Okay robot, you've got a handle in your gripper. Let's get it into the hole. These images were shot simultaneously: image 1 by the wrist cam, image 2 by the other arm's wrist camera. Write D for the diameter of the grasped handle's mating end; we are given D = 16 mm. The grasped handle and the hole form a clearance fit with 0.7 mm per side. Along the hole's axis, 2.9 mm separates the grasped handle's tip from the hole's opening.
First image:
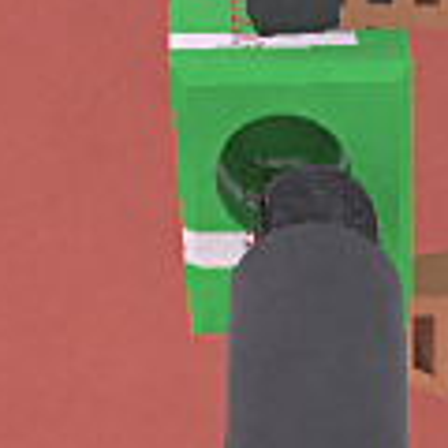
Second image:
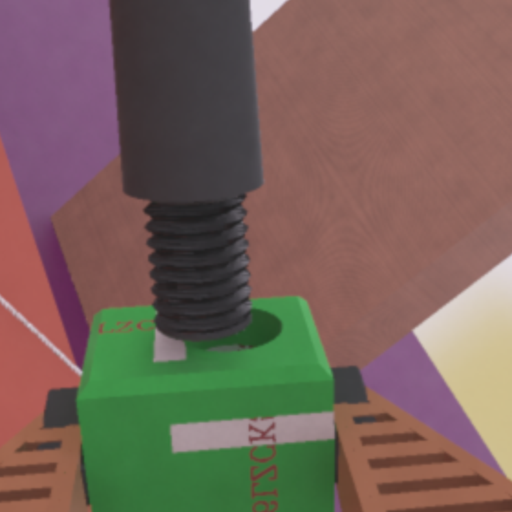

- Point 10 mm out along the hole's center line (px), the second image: [227, 271]
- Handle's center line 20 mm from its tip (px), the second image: [195, 201]
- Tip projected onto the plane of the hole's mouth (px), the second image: [205, 340]
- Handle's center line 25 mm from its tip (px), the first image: [316, 313]
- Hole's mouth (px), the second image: [230, 327]
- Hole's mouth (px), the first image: [283, 178]
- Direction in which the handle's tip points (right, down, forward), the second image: [0.03, 0.94, 0.34]
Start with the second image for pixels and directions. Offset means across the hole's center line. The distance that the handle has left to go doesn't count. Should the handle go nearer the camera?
No
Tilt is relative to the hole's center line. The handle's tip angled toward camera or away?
toward
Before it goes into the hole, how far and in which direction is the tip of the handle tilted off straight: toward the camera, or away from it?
3° toward the camera
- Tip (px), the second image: [204, 323]
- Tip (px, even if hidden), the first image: [316, 217]
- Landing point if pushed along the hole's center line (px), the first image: [314, 207]
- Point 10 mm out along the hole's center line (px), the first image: [286, 212]
